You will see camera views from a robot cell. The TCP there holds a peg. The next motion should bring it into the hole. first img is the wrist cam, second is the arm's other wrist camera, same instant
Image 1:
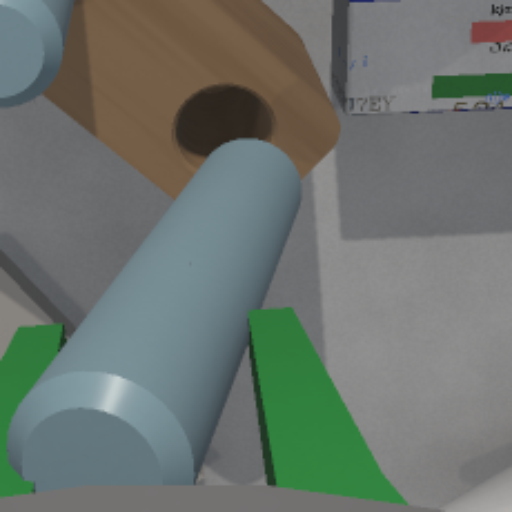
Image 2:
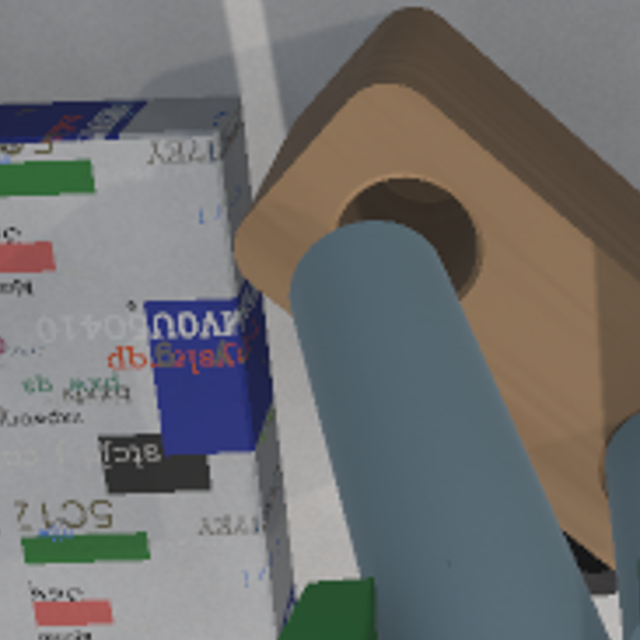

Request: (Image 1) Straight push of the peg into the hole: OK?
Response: Not yet. Swing the peg's rear end 12.6 deg to the right and 11.7 deg away from the viewer, pivoting on its tip. Move the peg 2 mm to the left and 3 mm toward the viewer. Then push it straight in.
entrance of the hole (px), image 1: (224, 133)
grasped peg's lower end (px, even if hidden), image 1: (251, 185)
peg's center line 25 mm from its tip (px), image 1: (219, 242)
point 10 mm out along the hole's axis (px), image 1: (229, 159)
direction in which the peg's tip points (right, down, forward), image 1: [0.21, -0.24, 0.95]
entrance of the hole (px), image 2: (405, 248)
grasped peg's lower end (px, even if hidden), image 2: (364, 281)
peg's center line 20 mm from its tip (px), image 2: (403, 392)
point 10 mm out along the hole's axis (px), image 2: (398, 281)
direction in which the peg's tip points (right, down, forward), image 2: [-0.27, -0.49, 0.83]
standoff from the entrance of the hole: 15 mm
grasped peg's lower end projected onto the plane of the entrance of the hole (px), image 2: (378, 230)
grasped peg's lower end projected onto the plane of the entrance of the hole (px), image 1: (242, 145)

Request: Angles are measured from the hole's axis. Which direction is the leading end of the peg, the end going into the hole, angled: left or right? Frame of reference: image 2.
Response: left

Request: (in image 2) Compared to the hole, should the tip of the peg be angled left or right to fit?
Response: Right.
